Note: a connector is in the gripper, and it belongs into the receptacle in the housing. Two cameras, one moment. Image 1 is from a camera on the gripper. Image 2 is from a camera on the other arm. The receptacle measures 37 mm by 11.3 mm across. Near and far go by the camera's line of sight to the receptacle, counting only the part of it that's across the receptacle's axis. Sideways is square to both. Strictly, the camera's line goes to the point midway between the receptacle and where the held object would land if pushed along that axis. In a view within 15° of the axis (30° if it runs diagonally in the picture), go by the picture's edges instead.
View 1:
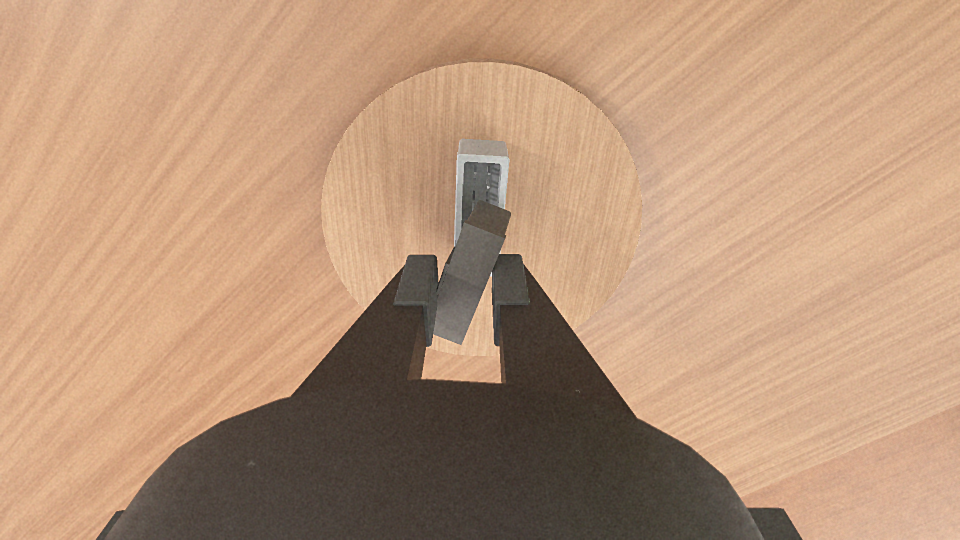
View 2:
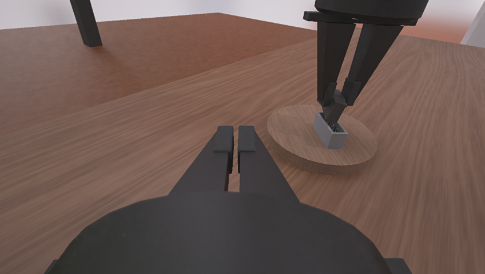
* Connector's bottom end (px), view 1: (476, 255)
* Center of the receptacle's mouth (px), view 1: (479, 220)
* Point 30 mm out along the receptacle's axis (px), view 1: (479, 269)
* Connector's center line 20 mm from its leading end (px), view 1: (463, 287)
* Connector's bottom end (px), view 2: (328, 113)
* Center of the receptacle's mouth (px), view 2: (331, 121)
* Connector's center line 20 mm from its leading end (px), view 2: (337, 96)
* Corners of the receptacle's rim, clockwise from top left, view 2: (319, 112), (329, 112), (345, 132), (333, 132)
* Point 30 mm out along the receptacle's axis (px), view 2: (340, 94)
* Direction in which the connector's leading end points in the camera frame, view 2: [-0.24, 0.80, 0.56]
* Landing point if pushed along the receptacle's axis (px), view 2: (327, 116)
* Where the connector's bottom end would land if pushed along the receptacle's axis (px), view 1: (476, 251)

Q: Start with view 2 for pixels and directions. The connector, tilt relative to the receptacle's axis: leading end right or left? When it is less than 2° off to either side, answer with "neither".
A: Left

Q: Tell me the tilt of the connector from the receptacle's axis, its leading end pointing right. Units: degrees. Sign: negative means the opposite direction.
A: -9

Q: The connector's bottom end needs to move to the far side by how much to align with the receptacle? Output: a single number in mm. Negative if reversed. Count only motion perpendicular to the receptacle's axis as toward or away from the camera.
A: -9.4

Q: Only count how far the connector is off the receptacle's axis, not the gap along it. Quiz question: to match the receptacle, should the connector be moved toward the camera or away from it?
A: Toward it

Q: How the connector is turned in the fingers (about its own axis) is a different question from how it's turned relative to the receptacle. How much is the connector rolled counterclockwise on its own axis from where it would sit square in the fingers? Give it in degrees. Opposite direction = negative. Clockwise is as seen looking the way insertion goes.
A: -19

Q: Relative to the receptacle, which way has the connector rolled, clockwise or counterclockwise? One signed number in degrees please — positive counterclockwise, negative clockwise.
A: -15

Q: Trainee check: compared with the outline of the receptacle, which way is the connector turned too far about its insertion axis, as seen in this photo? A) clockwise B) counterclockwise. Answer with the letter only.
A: A

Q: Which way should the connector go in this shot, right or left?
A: It should go right.

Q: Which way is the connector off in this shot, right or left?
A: It's off to the left.
